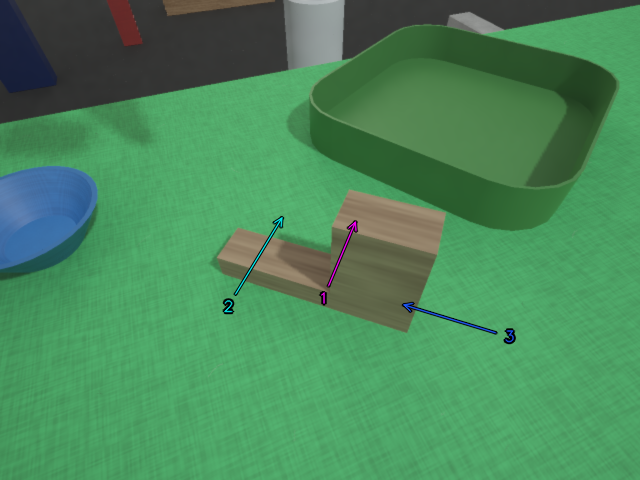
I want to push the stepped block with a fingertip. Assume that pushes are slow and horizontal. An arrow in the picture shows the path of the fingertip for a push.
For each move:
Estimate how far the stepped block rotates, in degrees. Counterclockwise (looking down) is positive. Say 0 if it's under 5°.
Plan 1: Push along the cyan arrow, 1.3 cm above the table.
-38
